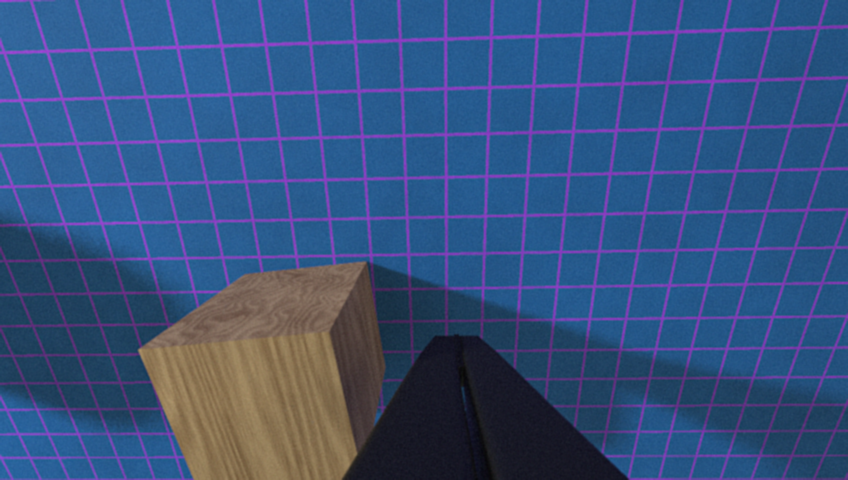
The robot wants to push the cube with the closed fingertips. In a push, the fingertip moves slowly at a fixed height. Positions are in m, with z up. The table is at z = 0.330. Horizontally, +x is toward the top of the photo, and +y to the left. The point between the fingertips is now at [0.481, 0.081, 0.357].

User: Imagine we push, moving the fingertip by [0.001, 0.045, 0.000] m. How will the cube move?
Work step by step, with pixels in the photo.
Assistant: The push goes from [456, 342] to [338, 338].
In the photo, it goes mostly left.
The center of mass is at [294, 360].
The push's line passes above the center of mass.
Pushing left, above the center of mass, turns it counterclockwise.
Answer: It slides, and turns counterclockwise by about 5° (seen from above).

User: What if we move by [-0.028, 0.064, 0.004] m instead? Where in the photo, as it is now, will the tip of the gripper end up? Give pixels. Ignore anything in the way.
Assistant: [294, 409]

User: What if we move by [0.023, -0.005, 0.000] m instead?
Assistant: [471, 289]

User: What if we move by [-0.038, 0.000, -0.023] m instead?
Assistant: [450, 381]
